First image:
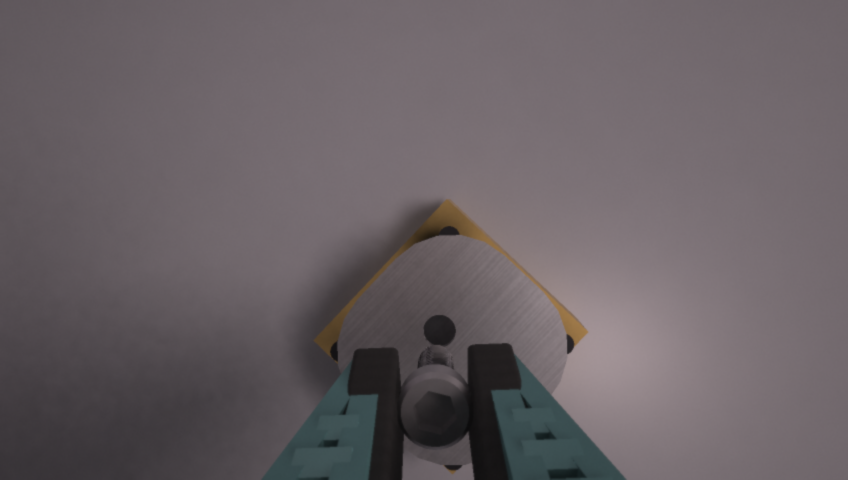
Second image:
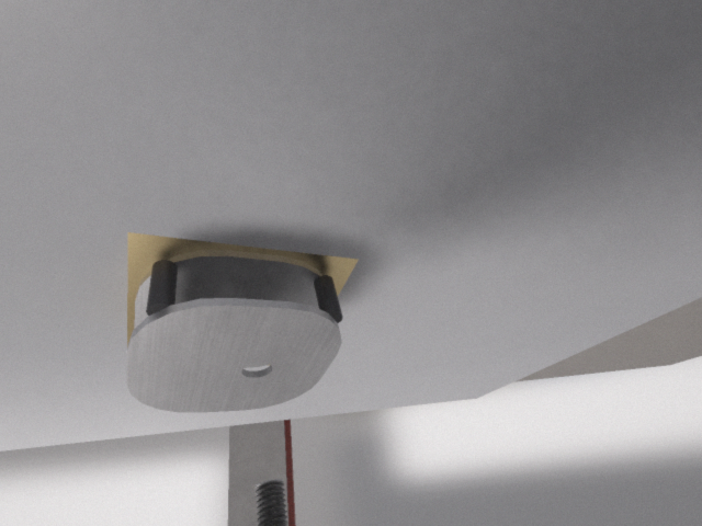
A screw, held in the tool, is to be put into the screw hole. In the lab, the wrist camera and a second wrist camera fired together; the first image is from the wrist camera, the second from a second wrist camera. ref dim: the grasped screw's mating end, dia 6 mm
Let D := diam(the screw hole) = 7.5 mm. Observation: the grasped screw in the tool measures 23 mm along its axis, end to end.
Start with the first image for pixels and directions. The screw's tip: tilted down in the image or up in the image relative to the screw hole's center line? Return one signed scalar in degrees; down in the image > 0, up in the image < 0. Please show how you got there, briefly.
Tip at (435, 361)
20 mm back along its center line: (435, 403)
If it were straight, that would be at (435, 403)
The difference has a component of 0.2 px up in the image
At about 7.98 px/mm, that's 0.2 / 7.98 = 0.0 mm
Its rear end leans asin(0.0 / 20) = 0° that way
Final answer: 0
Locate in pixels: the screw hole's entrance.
(439, 331)
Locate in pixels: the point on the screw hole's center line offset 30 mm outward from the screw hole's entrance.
(440, 367)
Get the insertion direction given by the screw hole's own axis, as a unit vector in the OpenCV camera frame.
[0.03, 0.01, 1.00]
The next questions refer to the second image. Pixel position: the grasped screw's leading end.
(269, 483)
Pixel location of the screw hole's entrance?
(257, 370)
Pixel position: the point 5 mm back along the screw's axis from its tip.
(271, 511)
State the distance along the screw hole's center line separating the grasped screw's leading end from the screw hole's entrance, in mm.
25.9
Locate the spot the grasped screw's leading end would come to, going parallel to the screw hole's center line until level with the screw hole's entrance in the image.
(259, 369)
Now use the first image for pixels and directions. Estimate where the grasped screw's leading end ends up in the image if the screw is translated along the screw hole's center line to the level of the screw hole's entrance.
(436, 331)
